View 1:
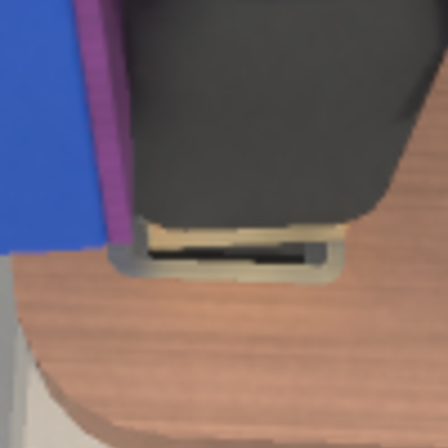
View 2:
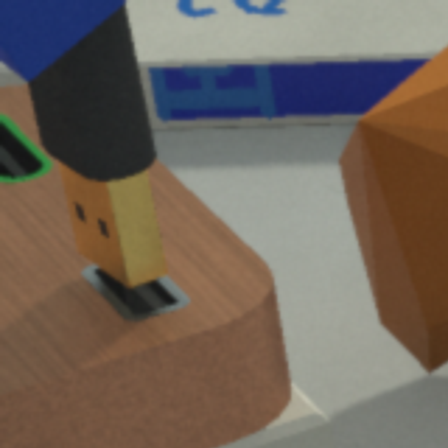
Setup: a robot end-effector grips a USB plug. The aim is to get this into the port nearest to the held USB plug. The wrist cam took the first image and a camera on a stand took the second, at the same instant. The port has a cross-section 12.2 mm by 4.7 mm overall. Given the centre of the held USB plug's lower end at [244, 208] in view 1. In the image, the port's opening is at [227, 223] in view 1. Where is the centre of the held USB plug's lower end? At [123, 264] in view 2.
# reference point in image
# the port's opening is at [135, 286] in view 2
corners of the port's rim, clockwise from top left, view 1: [129, 182], [328, 189], [326, 266], [125, 258]
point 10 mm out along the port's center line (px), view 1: [227, 187]
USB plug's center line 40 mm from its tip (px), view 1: [286, 27]
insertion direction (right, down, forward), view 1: [0.02, 0.33, 0.95]
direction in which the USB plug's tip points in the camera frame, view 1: [-0.03, 0.33, 0.94]
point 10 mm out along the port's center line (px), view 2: [118, 198]
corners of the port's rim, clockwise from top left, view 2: [91, 270], [135, 257], [180, 303], [135, 317]
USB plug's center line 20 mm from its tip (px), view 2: [83, 80]
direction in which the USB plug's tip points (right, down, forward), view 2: [0.08, 0.85, 0.53]
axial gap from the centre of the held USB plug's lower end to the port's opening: 2.3 mm
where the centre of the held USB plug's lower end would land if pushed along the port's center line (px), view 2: [127, 284]
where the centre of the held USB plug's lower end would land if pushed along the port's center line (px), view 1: [244, 216]

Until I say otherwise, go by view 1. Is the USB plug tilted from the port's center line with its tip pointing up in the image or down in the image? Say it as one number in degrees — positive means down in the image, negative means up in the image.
0

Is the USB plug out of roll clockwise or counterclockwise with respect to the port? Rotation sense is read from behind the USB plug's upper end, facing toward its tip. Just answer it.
counterclockwise

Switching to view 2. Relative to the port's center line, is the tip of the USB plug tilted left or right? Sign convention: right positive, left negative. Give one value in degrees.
1

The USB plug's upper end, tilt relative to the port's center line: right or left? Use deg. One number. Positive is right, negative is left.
-1

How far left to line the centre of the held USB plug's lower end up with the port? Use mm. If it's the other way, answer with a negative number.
-0.8
